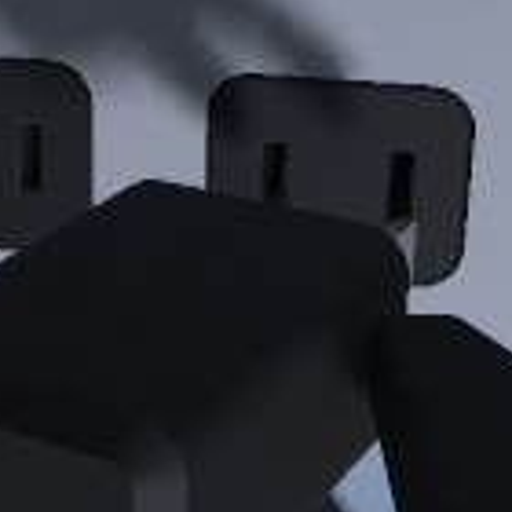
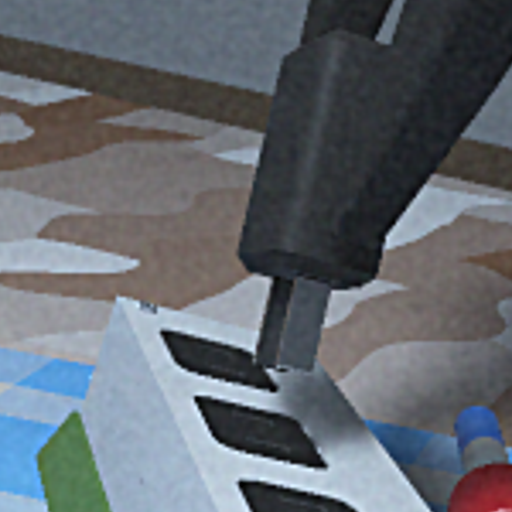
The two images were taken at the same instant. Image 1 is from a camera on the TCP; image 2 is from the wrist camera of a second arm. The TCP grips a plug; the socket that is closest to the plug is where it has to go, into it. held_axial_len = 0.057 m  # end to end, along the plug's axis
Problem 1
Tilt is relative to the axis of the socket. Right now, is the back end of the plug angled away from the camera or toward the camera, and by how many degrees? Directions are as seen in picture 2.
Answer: Away from the camera, 17.6 degrees
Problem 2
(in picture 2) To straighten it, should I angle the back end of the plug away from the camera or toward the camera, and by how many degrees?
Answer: Toward the camera, 17.6 degrees
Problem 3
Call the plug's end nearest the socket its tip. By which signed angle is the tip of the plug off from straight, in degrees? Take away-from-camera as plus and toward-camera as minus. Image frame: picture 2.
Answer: -17.6°
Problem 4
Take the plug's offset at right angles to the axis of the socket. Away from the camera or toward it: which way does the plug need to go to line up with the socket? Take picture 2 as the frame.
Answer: away
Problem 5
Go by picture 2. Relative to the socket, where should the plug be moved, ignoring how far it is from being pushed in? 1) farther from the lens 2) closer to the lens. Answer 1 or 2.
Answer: 1
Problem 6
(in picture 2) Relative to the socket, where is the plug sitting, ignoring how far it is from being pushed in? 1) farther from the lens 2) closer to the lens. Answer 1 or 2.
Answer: 2
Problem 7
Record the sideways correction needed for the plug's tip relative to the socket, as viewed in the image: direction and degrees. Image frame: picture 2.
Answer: Left, 6.0°
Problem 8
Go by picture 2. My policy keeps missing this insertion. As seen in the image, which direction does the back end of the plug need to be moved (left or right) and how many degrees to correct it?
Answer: Right, 6.0 degrees
